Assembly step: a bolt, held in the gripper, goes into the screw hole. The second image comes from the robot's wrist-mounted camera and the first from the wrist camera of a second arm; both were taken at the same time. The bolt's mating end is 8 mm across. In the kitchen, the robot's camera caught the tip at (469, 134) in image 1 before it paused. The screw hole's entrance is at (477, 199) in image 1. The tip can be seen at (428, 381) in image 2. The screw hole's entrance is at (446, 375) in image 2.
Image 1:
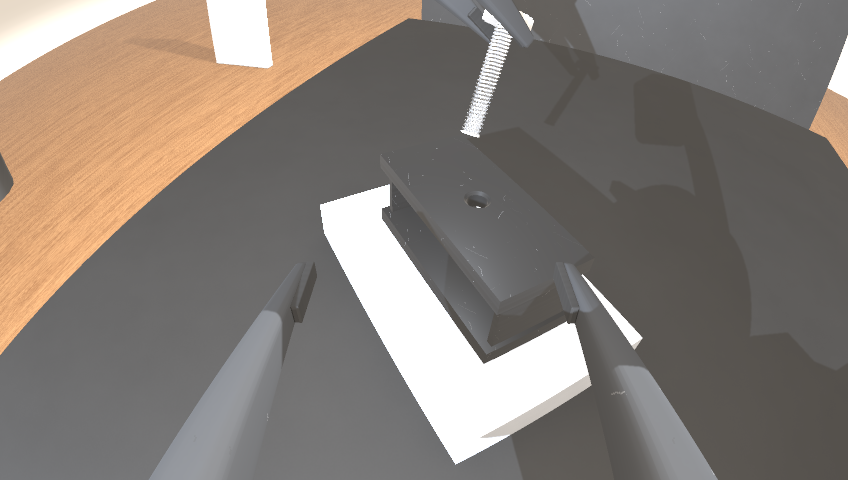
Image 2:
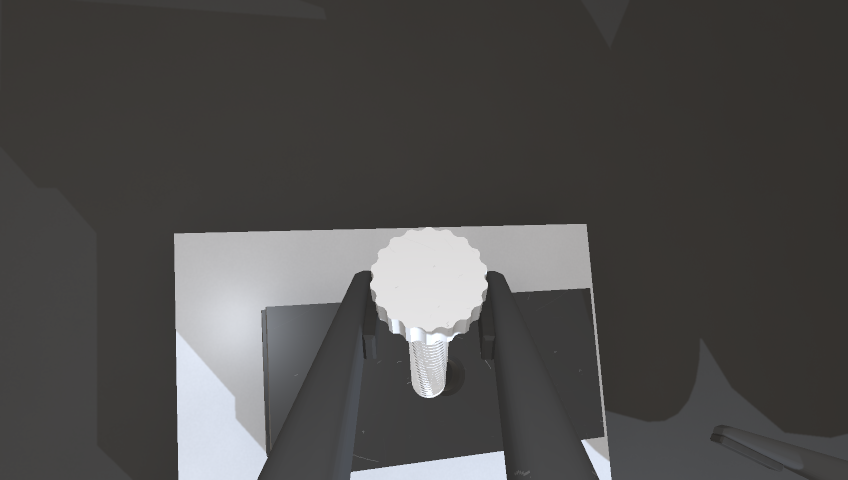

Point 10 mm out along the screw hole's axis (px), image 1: (480, 178)
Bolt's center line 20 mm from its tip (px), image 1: (486, 85)
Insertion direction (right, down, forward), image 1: [-0.05, 0.72, 0.69]
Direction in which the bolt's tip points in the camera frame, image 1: [-0.30, 0.91, 0.30]
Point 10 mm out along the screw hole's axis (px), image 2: (458, 378)
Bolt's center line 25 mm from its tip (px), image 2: (428, 338)
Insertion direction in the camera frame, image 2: [-0.29, 0.13, 0.95]
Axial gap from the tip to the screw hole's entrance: 23.0 mm
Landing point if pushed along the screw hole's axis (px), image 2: (403, 374)
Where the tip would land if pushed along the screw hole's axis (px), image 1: (464, 182)

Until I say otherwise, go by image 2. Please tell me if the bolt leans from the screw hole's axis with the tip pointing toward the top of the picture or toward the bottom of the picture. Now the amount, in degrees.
19° down

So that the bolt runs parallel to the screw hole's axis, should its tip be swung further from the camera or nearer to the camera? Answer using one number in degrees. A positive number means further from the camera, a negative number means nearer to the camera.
-23

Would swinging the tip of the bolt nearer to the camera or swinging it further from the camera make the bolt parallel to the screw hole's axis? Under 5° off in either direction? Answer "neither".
Nearer

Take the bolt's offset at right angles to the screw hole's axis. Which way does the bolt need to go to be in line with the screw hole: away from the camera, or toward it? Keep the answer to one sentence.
It needs to go away from the camera.

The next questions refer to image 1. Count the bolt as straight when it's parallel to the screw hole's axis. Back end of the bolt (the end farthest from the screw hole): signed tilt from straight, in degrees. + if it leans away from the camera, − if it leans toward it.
27°
